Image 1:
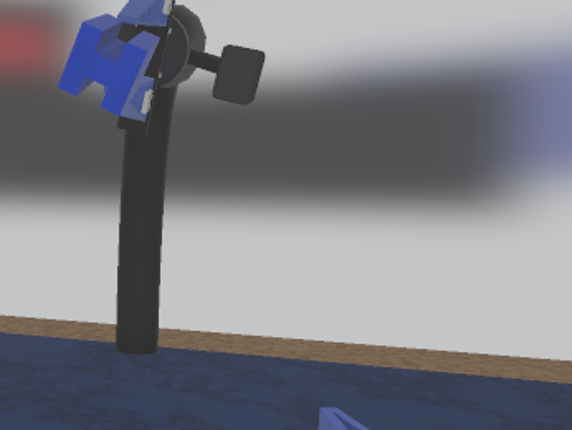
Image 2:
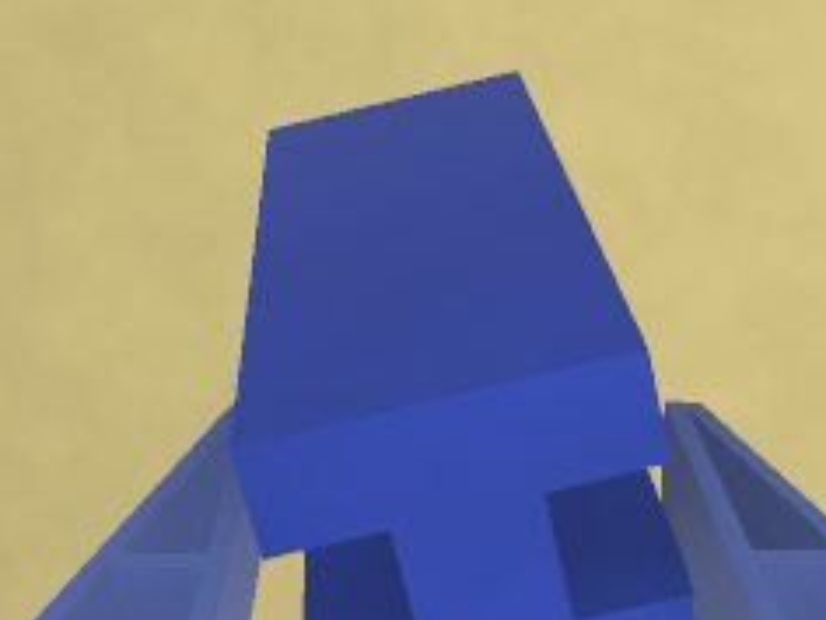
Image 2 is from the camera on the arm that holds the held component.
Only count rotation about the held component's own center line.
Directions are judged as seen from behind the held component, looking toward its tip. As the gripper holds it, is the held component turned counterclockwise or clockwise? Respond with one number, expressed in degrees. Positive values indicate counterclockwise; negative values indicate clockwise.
13

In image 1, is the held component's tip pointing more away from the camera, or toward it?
toward

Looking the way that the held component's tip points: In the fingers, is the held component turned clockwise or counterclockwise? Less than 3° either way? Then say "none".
counterclockwise

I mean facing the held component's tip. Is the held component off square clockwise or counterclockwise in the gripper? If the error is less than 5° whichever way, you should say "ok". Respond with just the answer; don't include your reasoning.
clockwise

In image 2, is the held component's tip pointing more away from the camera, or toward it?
away
